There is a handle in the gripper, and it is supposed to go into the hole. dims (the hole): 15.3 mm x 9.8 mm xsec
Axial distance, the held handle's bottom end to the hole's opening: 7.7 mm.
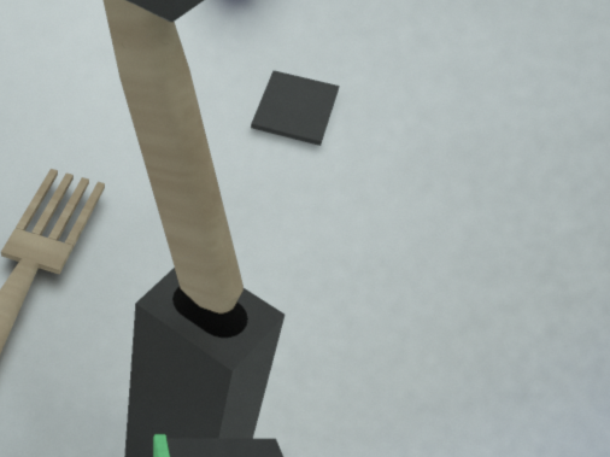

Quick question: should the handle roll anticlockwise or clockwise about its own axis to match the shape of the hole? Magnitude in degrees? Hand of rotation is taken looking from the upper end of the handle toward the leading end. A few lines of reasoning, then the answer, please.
Across its leading end, its midline runs from (208, 309) to (222, 295)
Matched to the hole, that would run from (208, 309) to (222, 295)
So it's rolled about 0°
=> 0°
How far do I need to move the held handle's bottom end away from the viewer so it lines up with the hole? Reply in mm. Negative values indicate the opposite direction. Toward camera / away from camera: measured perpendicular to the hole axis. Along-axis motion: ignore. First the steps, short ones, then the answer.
Leading end at (215, 302), hole at (209, 308)
Gap along the axis ≈ 7.7 mm
Pushed straight in, it lands at (211, 327)
Its miss has a component of 18.5 px toward the viewer
Scale that way ≈ 4.25 px/mm
Offset = 18.5 / 4.25 = 4.4 mm
=> 4.4
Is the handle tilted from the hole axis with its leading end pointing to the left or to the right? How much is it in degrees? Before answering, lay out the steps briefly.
Leading end at (215, 302)
50 mm back along its center line: (149, 54)
If it were straight, that would be at (252, 87)
The difference has a component of 110.3 px to the left
At about 6.73 px/mm, that's 110.3 / 6.73 = 16.4 mm
Its upper end leans asin(16.4 / 50) = 19° that way, so its leading end points to the right
=> 19° right
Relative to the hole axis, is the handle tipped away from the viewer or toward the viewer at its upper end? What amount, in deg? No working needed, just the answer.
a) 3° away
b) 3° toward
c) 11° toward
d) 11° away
d
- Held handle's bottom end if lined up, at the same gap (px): (214, 283)
